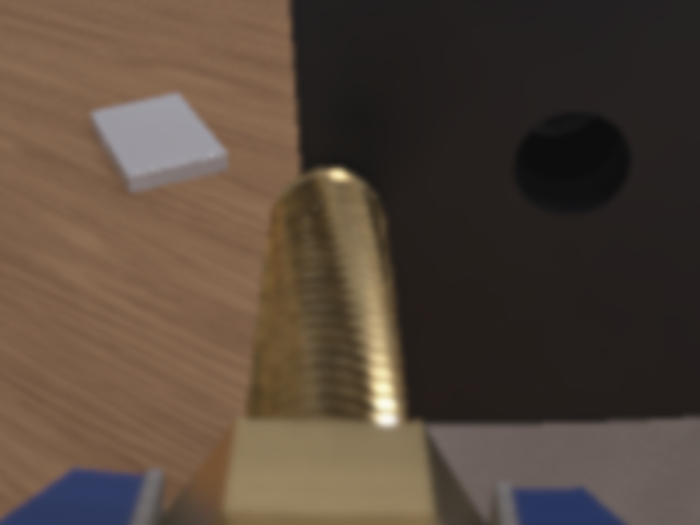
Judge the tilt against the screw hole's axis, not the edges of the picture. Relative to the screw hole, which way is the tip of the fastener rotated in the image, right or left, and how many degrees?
Left, 6 degrees
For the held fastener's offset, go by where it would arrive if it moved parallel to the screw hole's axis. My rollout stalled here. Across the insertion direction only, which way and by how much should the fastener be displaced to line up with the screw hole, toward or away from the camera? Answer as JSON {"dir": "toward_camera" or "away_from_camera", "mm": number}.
{"dir": "toward_camera", "mm": 3.4}
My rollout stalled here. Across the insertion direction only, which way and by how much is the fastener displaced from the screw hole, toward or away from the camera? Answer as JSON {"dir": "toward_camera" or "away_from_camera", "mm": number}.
{"dir": "away_from_camera", "mm": 3.4}
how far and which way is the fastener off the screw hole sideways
21.4 mm left
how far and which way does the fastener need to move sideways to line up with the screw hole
21.4 mm right
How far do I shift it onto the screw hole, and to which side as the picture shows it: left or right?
21.4 mm to the right
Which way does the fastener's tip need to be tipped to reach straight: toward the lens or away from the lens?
Toward the lens, by 7°.
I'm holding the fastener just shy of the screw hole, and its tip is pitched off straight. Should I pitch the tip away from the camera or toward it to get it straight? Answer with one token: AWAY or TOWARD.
TOWARD
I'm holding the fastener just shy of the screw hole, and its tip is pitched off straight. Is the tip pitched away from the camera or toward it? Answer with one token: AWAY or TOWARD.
AWAY
